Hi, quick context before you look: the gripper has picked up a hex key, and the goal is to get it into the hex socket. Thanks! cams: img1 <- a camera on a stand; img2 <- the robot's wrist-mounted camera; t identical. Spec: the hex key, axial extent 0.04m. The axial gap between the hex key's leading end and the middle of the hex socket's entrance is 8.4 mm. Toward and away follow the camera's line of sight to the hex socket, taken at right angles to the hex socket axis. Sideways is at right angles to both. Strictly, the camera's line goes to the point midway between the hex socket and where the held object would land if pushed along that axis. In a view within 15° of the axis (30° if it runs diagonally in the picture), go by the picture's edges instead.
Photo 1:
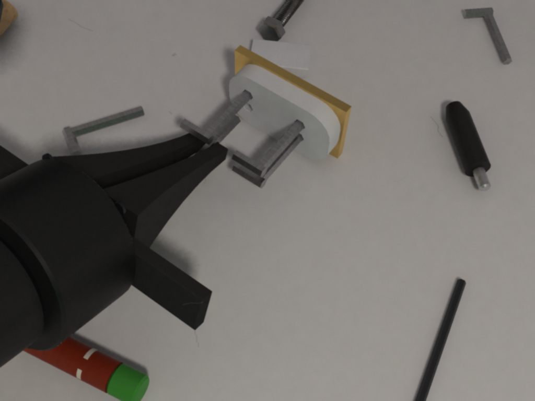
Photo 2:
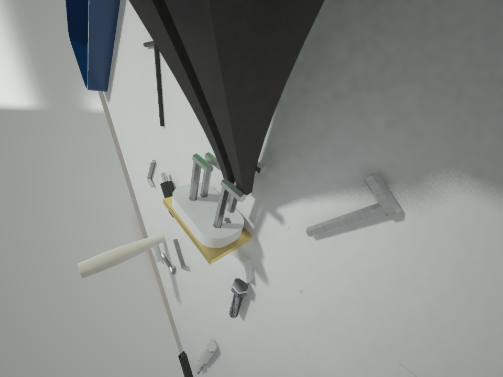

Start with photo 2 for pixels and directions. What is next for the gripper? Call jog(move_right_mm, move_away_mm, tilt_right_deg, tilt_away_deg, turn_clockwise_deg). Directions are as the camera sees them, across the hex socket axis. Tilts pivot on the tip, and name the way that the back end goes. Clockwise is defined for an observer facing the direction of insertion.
jog(0.0, 0.0, 0, 0, 0)
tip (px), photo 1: (236, 118)
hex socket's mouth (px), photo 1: (247, 107)
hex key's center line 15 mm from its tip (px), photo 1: (217, 138)
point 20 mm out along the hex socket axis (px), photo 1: (221, 133)
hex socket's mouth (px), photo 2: (228, 220)
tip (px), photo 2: (231, 210)
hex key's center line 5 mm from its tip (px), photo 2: (232, 204)
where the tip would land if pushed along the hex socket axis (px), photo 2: (228, 220)
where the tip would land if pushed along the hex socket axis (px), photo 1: (247, 107)

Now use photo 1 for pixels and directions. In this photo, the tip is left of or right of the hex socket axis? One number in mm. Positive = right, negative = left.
0
